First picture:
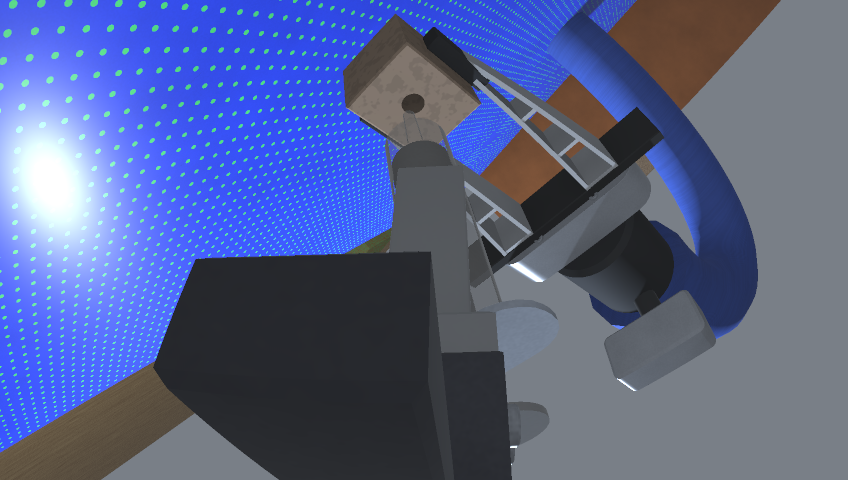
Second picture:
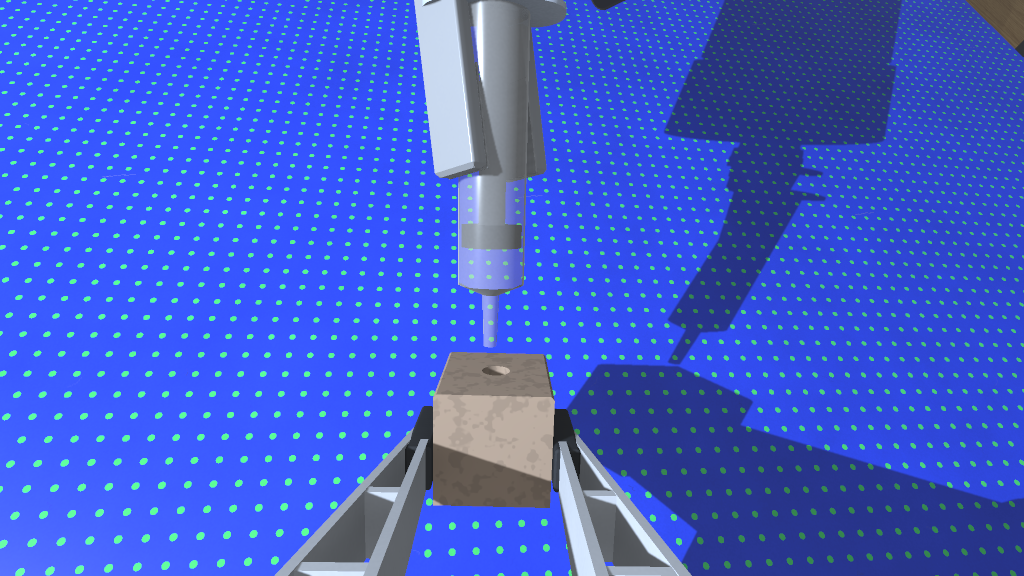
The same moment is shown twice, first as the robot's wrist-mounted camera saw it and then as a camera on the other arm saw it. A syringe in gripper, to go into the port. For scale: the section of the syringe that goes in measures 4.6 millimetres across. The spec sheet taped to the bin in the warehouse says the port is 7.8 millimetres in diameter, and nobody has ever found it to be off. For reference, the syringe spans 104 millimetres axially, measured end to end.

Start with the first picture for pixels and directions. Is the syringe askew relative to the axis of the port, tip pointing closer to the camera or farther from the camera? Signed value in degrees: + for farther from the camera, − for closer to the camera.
1.0

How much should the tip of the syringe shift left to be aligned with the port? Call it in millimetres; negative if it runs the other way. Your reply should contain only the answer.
-3

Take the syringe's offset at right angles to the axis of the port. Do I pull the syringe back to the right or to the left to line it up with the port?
right

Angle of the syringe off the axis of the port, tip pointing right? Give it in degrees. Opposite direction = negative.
1.1

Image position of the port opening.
(413,103)

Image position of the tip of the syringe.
(408,115)

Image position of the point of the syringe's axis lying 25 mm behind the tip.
(419,159)

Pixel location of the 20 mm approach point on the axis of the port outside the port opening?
(423,136)

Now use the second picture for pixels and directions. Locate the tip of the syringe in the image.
(490,345)

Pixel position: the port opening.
(496,370)

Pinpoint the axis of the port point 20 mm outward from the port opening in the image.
(497,301)

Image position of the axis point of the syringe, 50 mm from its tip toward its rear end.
(492,163)

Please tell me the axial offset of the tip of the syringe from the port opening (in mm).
7 mm

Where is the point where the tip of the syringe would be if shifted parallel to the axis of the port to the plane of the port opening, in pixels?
(489,368)

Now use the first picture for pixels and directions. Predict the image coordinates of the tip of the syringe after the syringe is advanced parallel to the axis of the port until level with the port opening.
(405,105)

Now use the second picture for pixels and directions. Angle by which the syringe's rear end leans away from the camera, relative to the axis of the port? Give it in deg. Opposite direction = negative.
1.5

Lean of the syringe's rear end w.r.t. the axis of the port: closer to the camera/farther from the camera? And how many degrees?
farther, 1.5 deg
